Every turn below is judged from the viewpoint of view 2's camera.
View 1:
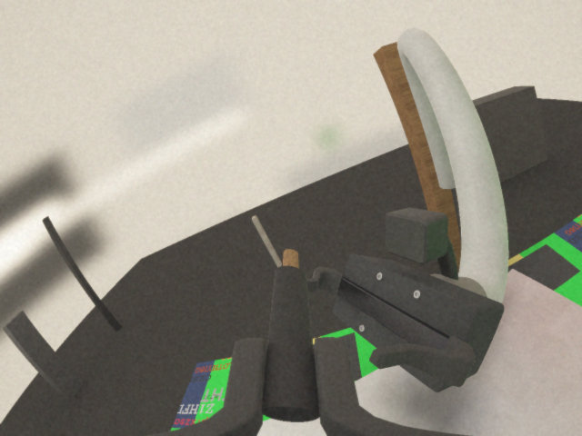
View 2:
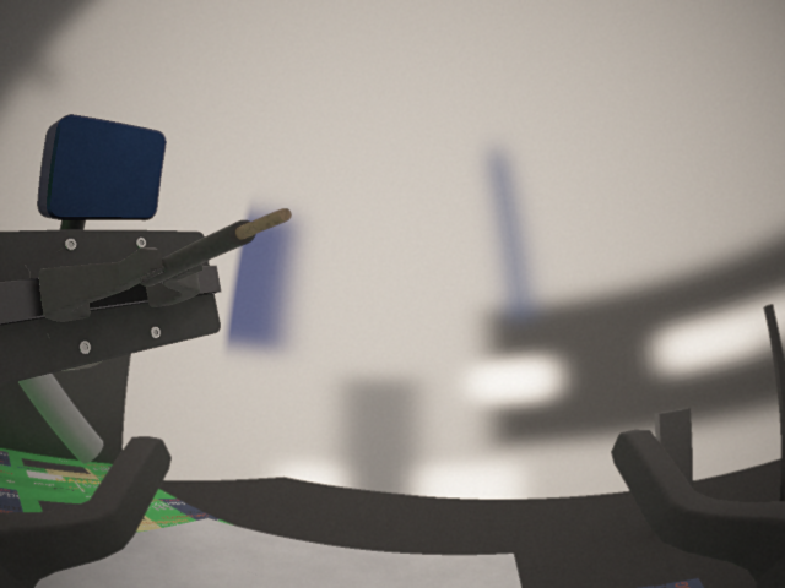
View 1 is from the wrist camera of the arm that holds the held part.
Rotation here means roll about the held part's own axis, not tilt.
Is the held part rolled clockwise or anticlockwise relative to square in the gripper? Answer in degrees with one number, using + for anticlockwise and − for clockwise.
17
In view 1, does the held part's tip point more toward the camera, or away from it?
Away
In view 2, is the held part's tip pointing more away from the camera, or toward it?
Toward
